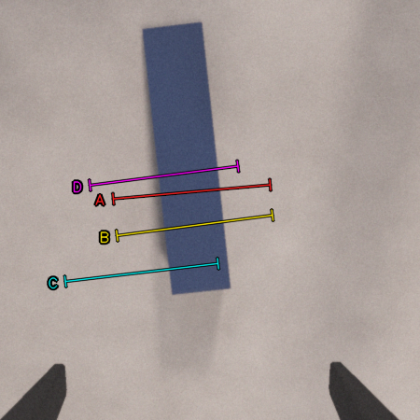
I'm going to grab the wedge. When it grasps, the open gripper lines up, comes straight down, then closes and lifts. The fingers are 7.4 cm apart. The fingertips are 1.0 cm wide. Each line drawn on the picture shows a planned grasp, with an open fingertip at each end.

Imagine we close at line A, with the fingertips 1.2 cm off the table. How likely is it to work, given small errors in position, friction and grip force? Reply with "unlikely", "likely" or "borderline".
likely
